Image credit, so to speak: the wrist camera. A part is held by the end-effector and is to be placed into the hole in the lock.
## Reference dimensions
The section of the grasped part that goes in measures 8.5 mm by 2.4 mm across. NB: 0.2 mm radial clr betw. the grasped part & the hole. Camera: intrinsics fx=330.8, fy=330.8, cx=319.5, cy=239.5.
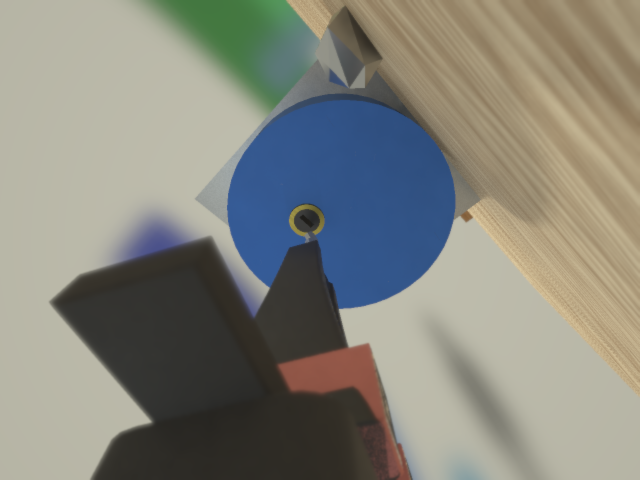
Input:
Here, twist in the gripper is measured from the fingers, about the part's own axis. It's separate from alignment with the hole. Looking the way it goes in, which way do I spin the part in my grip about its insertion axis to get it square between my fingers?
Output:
Clockwise

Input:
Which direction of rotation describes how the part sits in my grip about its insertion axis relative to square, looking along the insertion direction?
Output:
Counterclockwise

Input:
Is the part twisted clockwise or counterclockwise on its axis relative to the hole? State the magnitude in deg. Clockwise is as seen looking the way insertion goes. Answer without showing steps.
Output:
Clockwise, 2°

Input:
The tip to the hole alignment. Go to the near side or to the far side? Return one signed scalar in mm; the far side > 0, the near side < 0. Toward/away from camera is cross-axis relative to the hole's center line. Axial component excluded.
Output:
-3.7

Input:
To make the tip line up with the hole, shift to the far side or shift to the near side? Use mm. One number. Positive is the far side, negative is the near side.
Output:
-3.7

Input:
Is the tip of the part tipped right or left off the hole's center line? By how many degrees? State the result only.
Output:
Left, 2°
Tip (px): (310, 233)
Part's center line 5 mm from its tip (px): (311, 237)
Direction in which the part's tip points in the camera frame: [-0.04, -0.48, 0.88]
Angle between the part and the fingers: 2°
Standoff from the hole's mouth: 7.3 mm
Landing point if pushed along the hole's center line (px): (311, 227)
